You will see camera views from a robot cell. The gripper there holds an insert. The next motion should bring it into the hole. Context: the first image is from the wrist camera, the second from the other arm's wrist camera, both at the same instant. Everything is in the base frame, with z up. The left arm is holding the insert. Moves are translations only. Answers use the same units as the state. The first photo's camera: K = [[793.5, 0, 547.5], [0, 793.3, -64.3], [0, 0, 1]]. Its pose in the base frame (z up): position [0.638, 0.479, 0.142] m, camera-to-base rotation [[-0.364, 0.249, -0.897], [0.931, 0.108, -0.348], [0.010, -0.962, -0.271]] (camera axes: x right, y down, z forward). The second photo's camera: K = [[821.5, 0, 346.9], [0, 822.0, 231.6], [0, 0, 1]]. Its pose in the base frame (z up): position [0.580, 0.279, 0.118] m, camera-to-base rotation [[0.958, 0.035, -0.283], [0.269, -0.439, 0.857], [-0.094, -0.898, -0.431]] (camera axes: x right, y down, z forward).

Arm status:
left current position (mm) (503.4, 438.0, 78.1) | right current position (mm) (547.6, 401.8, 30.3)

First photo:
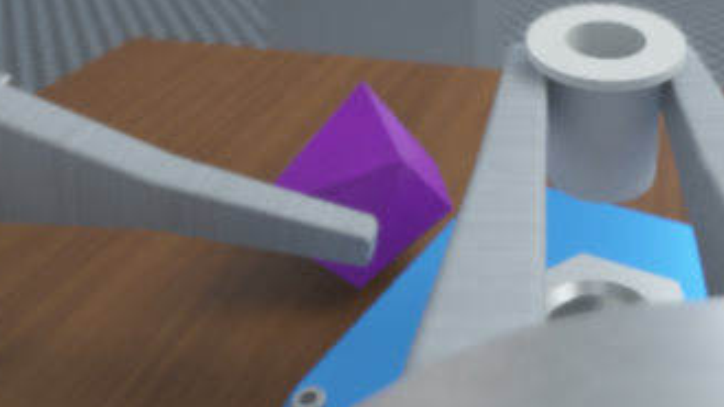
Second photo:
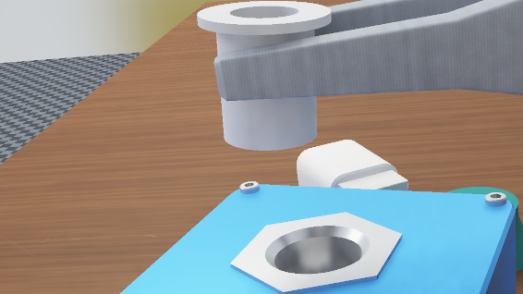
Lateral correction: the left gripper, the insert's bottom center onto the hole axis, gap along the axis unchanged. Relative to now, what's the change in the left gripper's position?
(6.7, 2.6, 0.0)
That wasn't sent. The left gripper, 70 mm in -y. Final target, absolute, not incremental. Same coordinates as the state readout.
(503.4, 368.0, 78.1)
